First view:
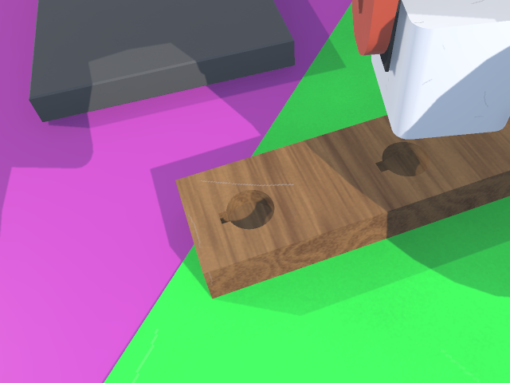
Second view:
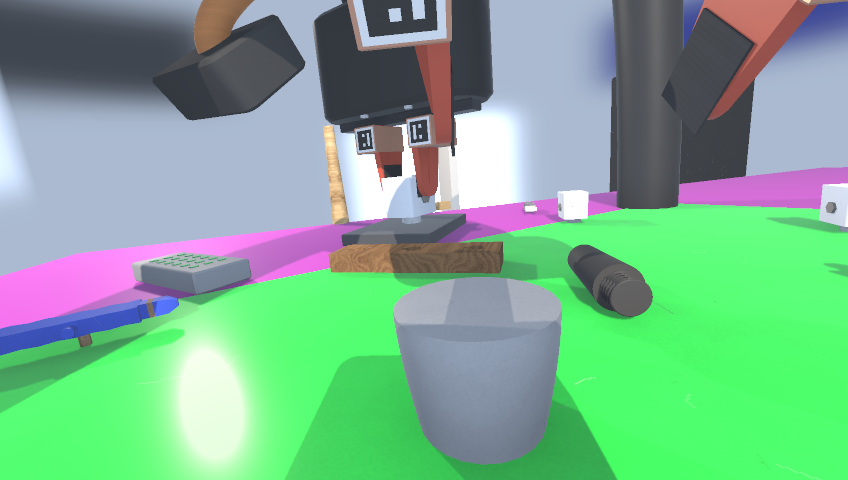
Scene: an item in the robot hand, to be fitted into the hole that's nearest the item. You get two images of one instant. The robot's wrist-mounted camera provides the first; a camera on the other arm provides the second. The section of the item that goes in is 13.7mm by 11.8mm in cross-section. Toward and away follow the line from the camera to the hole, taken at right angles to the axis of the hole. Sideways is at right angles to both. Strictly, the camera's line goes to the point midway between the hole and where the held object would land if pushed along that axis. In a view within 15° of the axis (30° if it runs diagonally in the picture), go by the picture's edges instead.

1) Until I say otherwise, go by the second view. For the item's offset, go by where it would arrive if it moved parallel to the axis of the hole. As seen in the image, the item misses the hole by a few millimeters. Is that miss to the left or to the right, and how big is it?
To the right, 1.4 mm
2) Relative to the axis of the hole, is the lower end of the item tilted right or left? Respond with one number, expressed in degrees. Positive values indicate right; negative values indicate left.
+1
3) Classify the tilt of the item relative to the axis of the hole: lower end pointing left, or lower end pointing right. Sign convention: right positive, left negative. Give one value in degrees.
+1
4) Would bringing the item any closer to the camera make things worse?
Yes
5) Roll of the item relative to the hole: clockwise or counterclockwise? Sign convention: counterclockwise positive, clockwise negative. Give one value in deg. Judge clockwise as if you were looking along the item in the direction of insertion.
-17
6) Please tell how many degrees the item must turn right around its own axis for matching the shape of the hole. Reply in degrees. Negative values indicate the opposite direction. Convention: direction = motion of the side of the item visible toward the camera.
+17
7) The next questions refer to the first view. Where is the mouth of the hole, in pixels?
(405, 158)
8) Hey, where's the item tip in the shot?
(428, 106)
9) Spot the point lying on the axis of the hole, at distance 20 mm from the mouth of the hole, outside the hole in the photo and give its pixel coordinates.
(420, 100)
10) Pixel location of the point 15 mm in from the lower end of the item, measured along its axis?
(442, 50)
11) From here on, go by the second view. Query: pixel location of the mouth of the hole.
(413, 248)
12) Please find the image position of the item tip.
(412, 222)
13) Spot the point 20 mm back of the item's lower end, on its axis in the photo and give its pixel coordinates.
(409, 192)
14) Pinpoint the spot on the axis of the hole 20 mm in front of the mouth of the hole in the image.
(410, 219)
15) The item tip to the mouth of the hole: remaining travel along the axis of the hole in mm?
18.2 mm
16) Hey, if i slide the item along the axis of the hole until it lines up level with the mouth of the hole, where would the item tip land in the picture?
(415, 248)
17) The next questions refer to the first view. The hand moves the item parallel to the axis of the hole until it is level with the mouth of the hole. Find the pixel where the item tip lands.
(413, 159)
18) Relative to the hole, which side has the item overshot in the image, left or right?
Right
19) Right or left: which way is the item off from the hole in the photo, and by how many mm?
Right, 1.9 mm
